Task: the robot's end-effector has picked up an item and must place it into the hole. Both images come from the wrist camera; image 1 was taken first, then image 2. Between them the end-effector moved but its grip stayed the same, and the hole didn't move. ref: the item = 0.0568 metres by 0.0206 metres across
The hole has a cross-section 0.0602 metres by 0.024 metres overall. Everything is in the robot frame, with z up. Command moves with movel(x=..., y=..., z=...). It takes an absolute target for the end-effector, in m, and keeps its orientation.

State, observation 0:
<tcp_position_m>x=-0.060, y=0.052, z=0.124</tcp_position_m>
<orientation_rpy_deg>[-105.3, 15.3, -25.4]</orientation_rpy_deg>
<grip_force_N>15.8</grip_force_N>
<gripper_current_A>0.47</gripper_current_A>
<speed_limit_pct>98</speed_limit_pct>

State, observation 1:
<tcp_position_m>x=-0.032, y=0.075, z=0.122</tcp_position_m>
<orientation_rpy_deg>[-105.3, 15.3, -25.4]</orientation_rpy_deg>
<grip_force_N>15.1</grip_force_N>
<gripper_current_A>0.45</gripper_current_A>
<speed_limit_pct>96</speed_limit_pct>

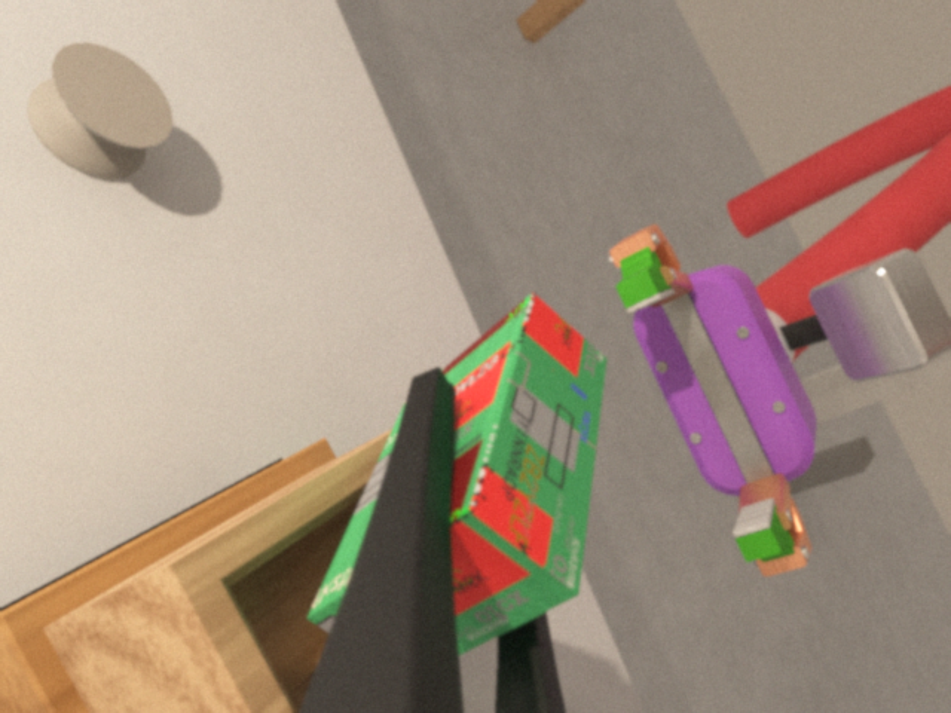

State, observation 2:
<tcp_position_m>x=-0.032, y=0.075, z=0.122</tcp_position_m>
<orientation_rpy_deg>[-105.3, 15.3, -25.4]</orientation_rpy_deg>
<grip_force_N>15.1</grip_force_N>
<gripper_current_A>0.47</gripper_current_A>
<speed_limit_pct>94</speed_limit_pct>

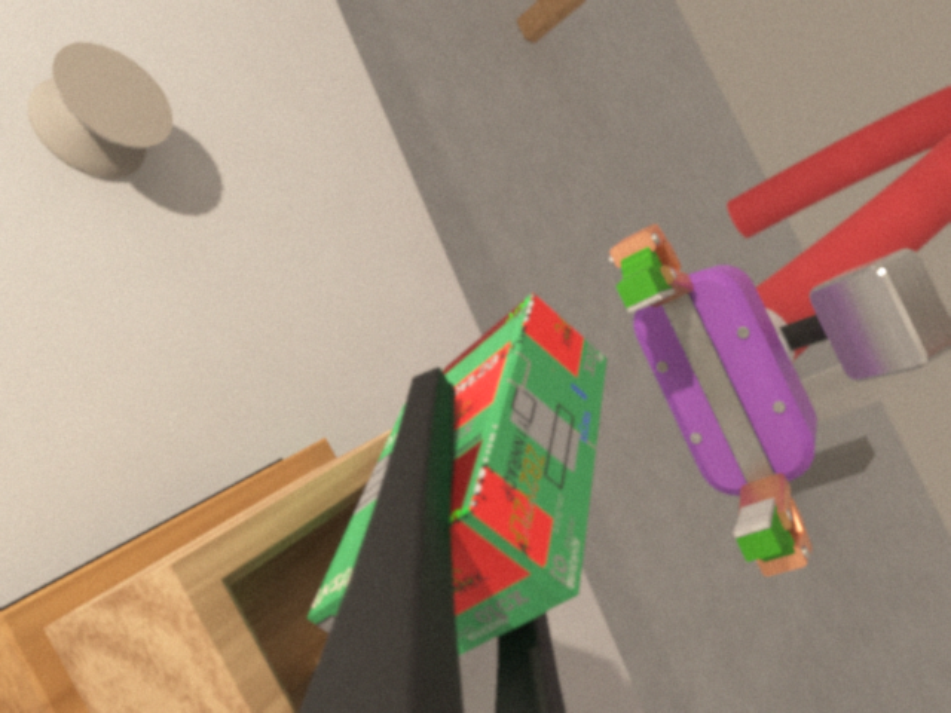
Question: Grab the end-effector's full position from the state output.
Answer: x=-0.032, y=0.075, z=0.122
